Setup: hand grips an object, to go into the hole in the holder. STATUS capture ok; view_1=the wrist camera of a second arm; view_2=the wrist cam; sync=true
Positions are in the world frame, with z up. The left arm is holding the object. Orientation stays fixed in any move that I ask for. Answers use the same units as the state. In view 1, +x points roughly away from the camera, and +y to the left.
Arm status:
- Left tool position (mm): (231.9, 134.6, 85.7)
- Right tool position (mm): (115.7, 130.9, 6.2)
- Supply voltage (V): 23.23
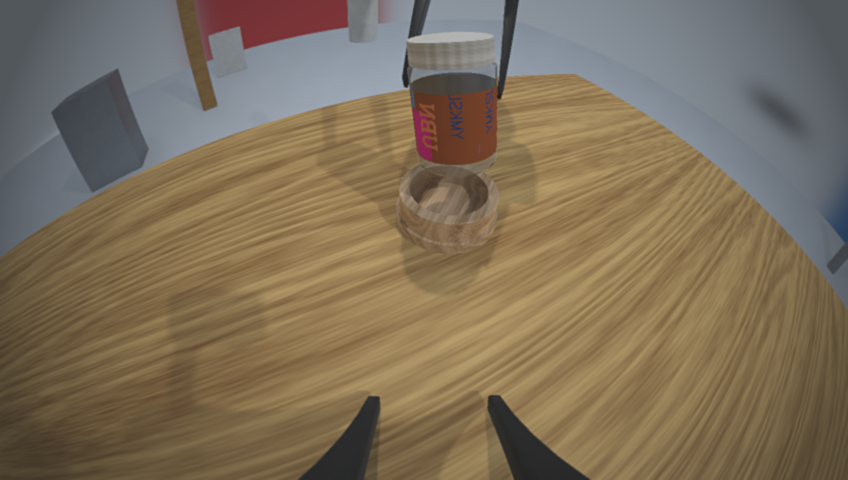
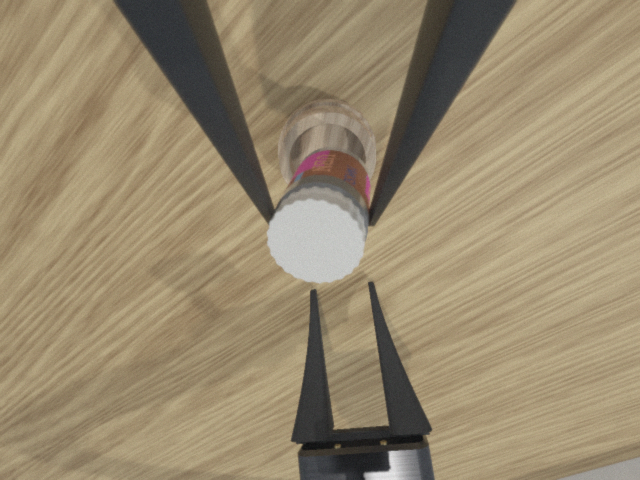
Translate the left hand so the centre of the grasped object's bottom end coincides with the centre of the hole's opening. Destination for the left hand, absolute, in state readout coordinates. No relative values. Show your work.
Now at (231.9, 134.6, 85.7)
Move by (2.9, 2.4, -23.1)
x: 231.9 + 2.9 = 234.8
y: 134.6 + 2.4 = 137.0
z: 85.7 - 23.1 = 62.6
Answer: (234.8, 137.0, 62.6)
